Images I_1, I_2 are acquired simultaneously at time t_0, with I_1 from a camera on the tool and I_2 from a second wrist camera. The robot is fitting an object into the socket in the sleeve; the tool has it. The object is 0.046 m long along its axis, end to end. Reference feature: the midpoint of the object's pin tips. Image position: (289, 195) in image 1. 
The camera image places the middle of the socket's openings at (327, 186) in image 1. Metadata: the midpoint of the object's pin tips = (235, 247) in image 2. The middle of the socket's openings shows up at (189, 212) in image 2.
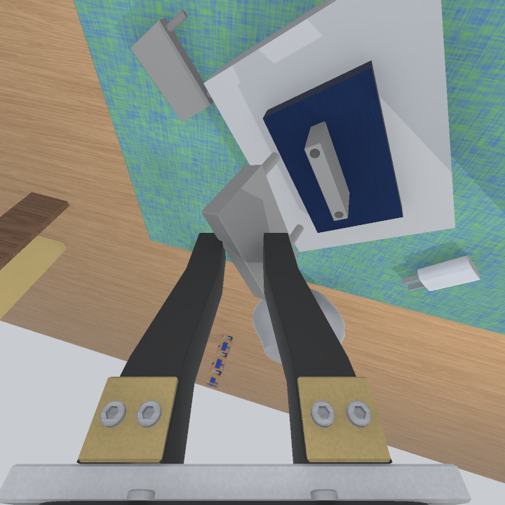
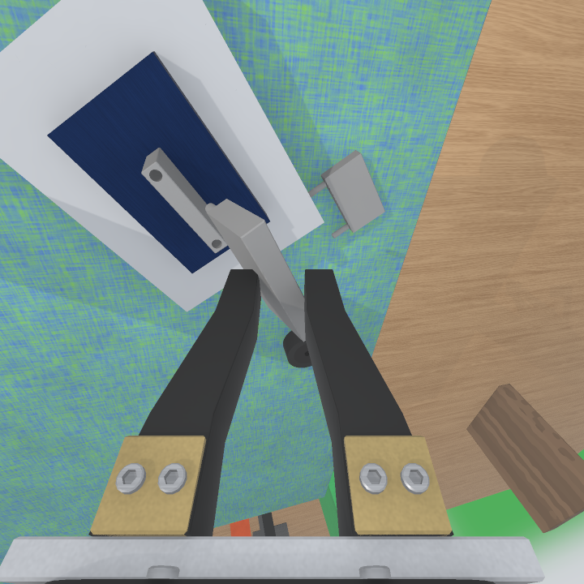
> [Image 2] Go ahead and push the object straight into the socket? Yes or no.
No. Swing the object's back end 17 degrees left and 7 degrees to the far side, pivoting on its leading end. Twist it 7 degrees counterclockwise, as seen from its back end. Move the object 18.5 mm left and 8.4 mm to the near side. Then push it straight in.

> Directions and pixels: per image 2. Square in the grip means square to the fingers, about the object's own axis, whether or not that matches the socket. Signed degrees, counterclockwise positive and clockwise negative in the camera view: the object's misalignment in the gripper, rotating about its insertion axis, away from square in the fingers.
25°

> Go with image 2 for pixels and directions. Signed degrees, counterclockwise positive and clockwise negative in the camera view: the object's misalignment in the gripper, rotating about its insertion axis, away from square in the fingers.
25°
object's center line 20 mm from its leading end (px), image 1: (269, 221)
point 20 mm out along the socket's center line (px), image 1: (324, 209)
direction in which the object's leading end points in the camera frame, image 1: [0.53, -0.72, 0.46]
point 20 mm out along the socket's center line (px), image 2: (189, 231)
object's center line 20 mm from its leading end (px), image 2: (254, 263)
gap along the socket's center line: 24.2 mm
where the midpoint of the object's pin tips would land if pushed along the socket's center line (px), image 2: (229, 224)
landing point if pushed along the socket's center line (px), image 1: (297, 168)
